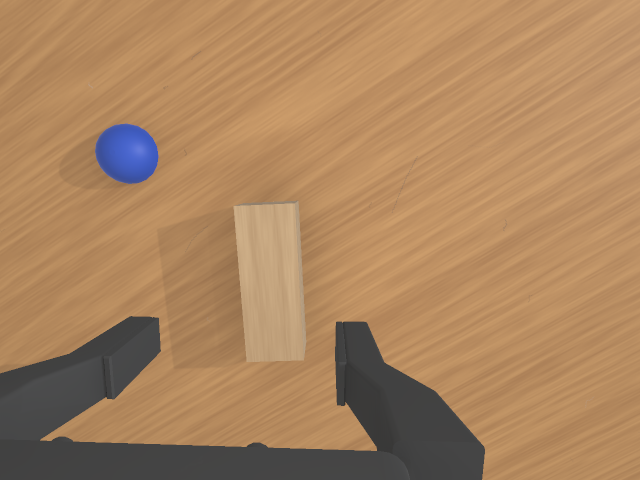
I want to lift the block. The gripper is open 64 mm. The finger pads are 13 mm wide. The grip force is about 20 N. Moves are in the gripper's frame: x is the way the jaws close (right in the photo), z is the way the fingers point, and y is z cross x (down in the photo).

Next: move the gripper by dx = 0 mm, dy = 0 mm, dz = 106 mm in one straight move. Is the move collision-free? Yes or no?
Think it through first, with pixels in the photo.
Path of the gripper's tip: (247, 336) to (283, 266)
Height above the table: 88 mm to -18 mm
After 88 mm, a finger hits the table at (223, 262).
Answer: No

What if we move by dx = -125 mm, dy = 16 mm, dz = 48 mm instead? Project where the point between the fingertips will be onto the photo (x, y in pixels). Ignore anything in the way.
(24, 319)

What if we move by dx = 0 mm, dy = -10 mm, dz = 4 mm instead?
(249, 307)
